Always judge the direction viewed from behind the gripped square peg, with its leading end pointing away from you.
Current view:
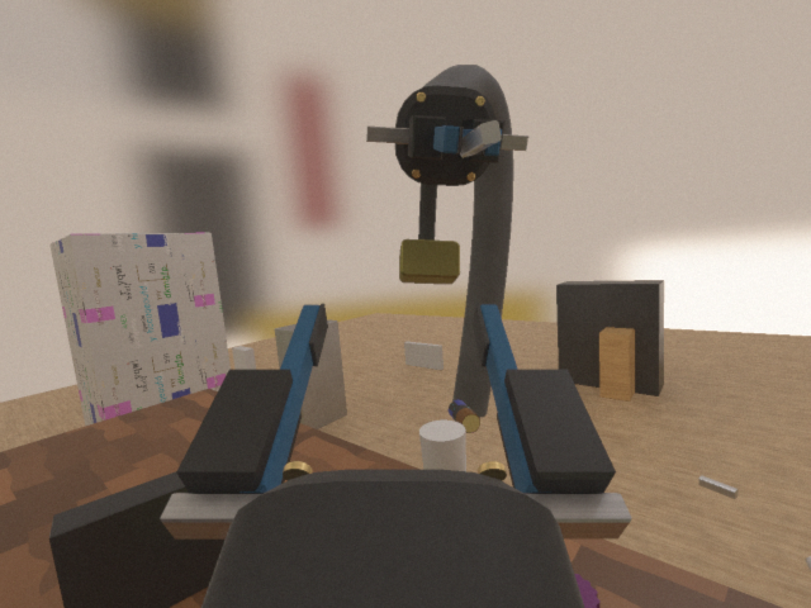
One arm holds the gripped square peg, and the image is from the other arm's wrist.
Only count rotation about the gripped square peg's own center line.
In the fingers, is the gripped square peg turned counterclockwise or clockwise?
clockwise
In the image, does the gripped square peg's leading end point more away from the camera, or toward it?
toward
